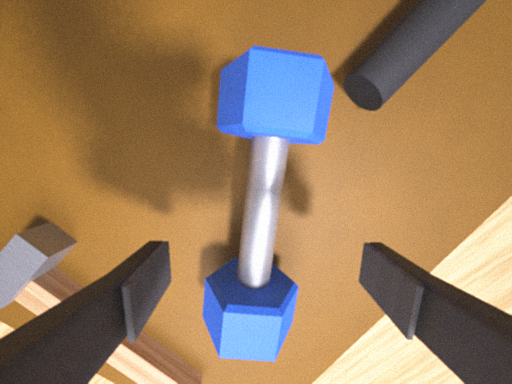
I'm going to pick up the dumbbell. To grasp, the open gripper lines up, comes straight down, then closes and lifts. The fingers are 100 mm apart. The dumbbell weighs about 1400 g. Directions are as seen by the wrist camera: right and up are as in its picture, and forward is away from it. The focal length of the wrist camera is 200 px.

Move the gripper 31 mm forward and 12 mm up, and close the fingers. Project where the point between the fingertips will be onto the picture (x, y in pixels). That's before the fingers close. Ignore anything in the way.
(264, 228)

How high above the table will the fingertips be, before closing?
33 mm

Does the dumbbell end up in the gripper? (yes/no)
no

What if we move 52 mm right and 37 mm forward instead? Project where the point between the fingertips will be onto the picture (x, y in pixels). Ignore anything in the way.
(337, 243)

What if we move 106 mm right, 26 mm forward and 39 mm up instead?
(426, 188)

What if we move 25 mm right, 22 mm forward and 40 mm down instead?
(304, 313)

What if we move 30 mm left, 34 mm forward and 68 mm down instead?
(220, 343)
